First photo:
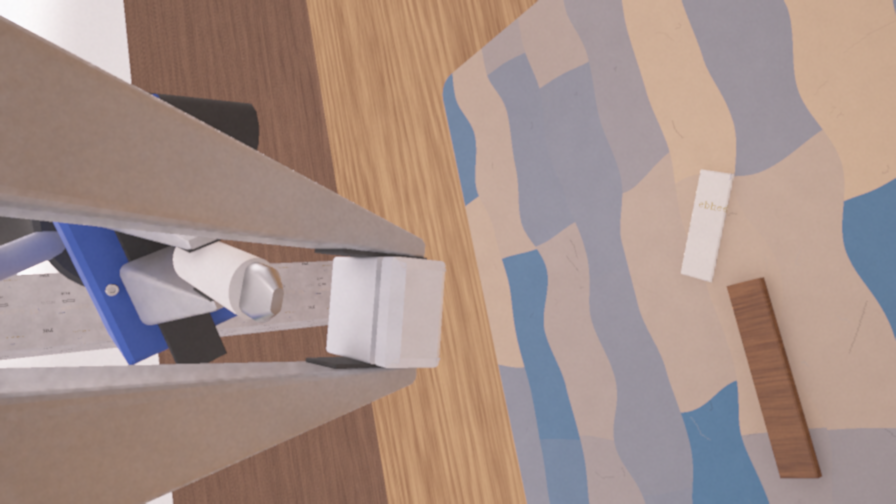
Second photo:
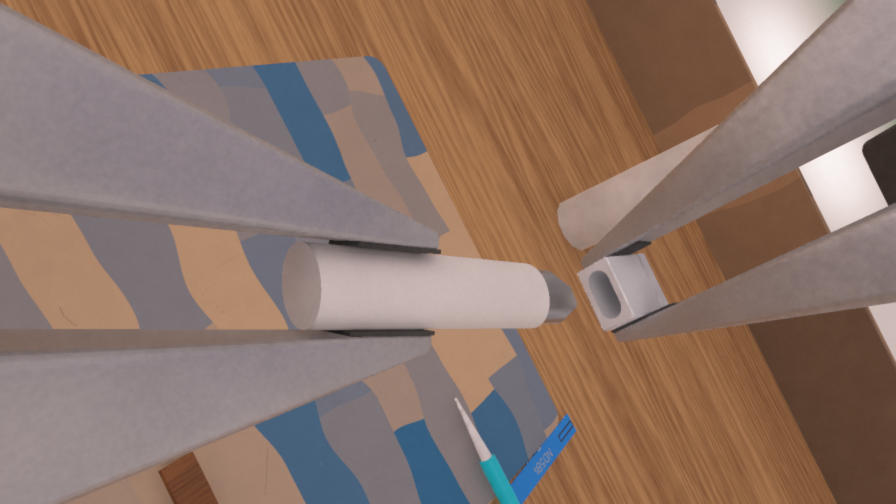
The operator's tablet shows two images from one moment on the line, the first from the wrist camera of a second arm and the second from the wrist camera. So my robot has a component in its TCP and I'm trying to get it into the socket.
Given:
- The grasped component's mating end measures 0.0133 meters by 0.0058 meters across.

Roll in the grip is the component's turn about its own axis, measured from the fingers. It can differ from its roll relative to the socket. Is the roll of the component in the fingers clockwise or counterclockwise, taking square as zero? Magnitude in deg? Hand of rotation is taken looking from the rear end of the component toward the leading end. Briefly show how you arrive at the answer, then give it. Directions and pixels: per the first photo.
Across its leading end, its midline runs from (274, 314) to (279, 288)
Square in the fingers, that would run from (281, 312) to (272, 289)
So it's rolled about 31° counterclockwise
Answer: 31 degrees counterclockwise
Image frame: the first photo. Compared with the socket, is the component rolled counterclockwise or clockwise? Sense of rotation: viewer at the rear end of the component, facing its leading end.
counterclockwise
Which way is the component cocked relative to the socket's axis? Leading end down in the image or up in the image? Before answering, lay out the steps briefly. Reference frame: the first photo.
Leading end at (277, 301)
50 mm back along its center line: (214, 268)
If it were straight, that would be at (212, 291)
The difference has a component of 23.6 px up in the image
At about 3.49 px/mm, that's 23.6 / 3.49 = 6.8 mm
Its rear end leans asin(6.8 / 50) = 8° that way, so its leading end points down in the image
Answer: down
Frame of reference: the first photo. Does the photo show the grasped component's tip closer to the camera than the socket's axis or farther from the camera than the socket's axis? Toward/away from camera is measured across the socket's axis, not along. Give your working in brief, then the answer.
The first photo: leading end at (277, 301), socket at (354, 305)
The second photo: leading end at (570, 297), socket at (604, 294)
Let g be the gap along the axis, d the offset away from the first photo's camera, and s the offset downward in the first photo
s ≈ 1.2 mm
In the first photo it looks 17.2 mm out along the axis: 0.47 g - 0.88 d + 0.01 s = 17.2
In the second photo it looks 8.2 mm out along the axis: 0.51 g + 0.81 d - 0.29 s = 8.2
Solving: g = 25.9 mm, d = -5.7 mm
Answer: closer
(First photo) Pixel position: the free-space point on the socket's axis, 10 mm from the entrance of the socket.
(332, 302)
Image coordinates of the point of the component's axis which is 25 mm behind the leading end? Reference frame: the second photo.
(501, 294)
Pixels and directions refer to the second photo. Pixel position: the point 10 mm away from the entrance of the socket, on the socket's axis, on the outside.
(585, 297)
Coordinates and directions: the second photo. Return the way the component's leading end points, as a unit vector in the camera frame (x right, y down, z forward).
[0.73, 0.08, 0.68]
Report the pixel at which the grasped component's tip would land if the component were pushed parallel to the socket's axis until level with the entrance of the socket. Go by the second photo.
(622, 288)
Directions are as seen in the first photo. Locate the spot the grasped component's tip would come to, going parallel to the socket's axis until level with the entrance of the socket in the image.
(327, 308)
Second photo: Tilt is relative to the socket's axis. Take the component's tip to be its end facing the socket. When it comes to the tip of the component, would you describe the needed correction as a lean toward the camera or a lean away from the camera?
Away
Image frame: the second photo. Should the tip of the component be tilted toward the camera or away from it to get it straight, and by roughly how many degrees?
Away from the camera, 2°
